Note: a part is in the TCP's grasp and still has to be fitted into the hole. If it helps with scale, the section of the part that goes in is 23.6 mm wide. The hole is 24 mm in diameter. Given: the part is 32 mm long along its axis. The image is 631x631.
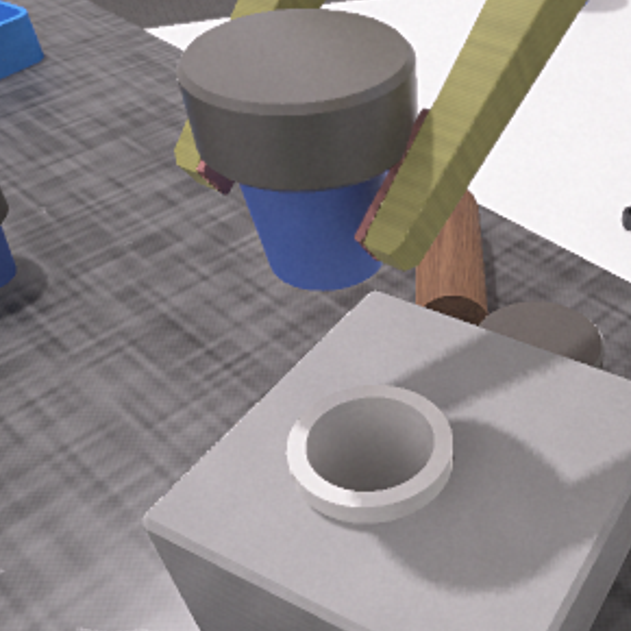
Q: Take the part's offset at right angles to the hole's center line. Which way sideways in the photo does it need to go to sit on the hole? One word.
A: right
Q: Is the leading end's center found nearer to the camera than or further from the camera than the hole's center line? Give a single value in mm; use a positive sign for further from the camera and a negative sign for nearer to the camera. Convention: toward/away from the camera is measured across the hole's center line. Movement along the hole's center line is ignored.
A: 18
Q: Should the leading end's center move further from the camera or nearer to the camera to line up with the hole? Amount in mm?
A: 18 mm nearer
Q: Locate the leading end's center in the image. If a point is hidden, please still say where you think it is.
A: (327, 255)
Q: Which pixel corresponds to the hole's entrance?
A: (370, 442)
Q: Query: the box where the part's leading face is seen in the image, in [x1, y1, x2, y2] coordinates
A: [269, 223, 385, 290]
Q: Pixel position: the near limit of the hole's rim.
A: (377, 490)
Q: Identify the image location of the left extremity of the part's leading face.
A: (269, 261)
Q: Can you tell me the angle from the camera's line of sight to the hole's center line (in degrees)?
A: 43
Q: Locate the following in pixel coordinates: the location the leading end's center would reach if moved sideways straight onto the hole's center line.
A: (354, 320)
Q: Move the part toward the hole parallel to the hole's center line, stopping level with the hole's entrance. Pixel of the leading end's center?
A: (346, 378)
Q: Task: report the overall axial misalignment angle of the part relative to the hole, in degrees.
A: 0
